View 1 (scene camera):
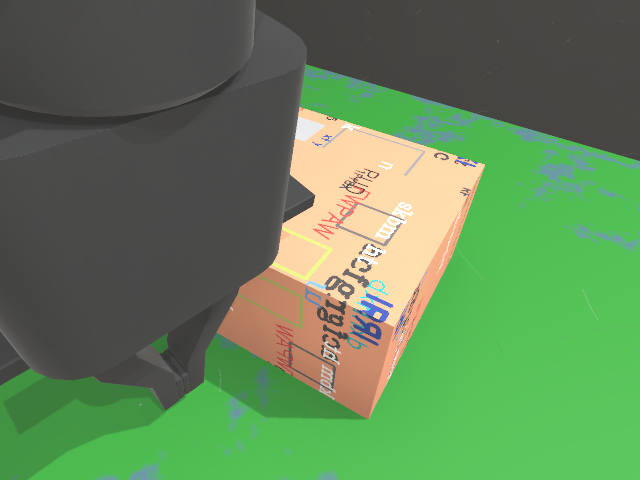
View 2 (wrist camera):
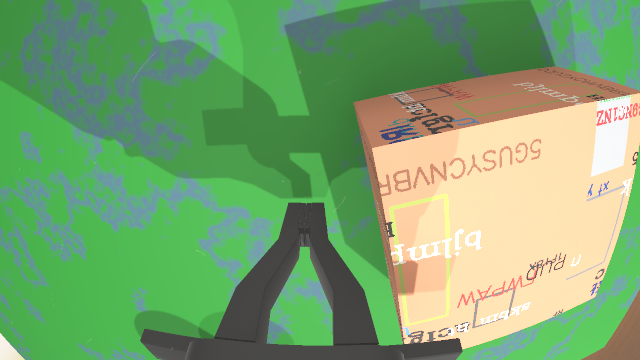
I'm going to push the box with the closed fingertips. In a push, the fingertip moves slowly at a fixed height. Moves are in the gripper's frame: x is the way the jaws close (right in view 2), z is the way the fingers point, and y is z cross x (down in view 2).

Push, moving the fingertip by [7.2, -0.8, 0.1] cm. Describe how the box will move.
It slides along with almost no turn.
